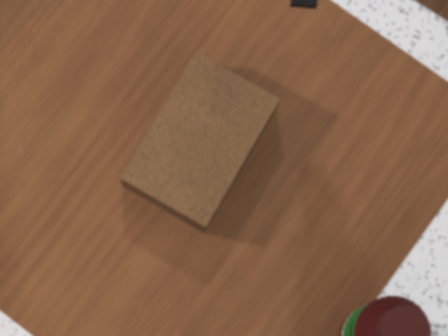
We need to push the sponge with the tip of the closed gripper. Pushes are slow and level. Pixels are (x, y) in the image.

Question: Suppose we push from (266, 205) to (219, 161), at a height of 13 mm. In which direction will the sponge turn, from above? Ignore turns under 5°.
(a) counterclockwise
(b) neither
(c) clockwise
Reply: b
